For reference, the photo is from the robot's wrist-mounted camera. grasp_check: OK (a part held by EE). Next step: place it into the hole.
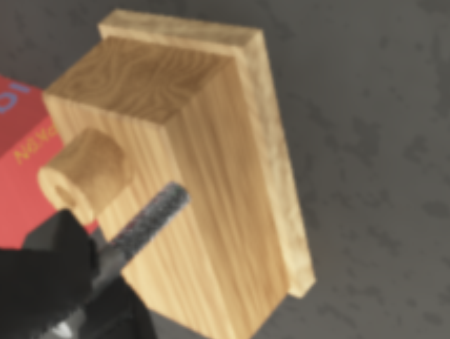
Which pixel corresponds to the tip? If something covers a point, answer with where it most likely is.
[179, 191]
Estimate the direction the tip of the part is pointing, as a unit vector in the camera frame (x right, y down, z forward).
[0.68, -0.66, 0.31]
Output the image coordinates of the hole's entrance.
[63, 197]
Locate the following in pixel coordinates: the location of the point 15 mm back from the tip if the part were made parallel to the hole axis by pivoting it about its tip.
[121, 252]
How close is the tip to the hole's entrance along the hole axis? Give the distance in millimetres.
0 mm
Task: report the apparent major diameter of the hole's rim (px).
30 px
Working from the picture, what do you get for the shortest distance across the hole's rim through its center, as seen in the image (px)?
11 px
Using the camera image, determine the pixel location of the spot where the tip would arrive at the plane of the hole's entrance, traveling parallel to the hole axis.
[180, 190]
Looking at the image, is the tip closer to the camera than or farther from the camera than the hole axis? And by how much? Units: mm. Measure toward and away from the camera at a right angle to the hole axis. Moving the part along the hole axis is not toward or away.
closer, 38 mm
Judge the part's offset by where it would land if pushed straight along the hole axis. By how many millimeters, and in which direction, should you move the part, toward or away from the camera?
38 mm away from the camera
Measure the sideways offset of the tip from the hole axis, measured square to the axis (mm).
40 mm
